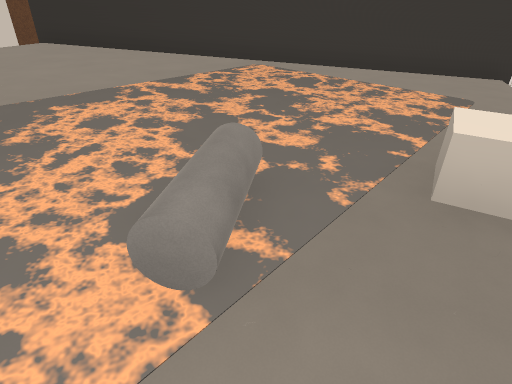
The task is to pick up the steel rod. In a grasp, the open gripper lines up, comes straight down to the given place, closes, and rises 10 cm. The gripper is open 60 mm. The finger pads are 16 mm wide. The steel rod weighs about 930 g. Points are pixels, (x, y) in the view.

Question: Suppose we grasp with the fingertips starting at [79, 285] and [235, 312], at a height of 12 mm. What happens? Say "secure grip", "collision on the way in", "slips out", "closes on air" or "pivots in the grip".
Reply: closes on air
